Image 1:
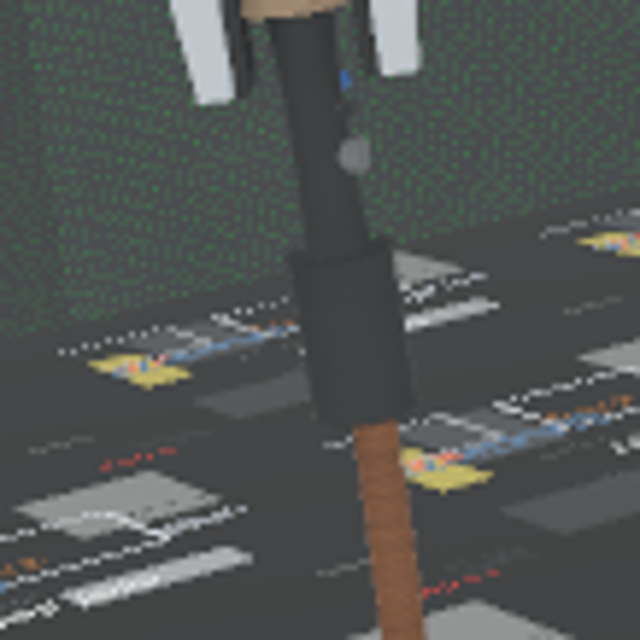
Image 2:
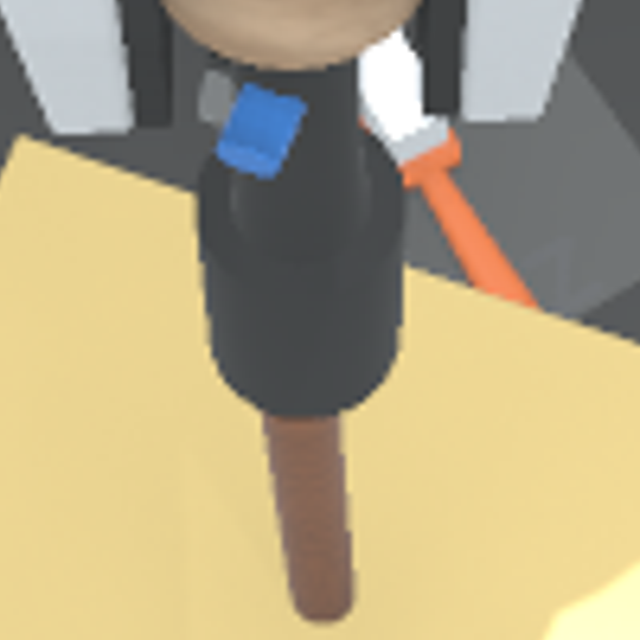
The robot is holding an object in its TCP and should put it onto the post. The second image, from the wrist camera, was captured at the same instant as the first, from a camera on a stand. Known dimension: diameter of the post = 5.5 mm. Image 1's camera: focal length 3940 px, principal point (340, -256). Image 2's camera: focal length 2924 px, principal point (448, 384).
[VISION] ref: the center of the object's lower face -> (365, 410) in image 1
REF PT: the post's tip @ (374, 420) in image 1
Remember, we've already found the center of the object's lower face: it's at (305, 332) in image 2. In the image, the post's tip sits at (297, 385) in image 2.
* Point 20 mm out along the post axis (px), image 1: (352, 260)
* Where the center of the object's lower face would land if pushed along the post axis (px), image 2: (306, 343)
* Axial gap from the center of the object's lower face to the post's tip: 2.1 mm
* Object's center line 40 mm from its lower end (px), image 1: (312, 92)
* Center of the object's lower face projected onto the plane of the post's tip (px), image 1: (368, 427)
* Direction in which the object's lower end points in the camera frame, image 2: [-0.03, 0.38, 0.93]
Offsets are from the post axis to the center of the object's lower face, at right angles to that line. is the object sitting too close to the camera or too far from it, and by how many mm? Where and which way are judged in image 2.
too far from the camera, 2.9 mm
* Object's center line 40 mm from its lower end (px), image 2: (294, 44)
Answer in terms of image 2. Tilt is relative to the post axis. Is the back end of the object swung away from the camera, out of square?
Yes
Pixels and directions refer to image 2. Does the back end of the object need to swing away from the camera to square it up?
No
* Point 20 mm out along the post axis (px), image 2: (284, 276)
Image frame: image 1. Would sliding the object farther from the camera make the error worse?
No
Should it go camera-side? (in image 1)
No.
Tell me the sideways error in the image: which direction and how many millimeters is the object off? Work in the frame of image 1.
Left, 0.8 mm
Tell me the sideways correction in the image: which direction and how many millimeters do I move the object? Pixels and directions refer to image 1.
Right, 0.8 mm
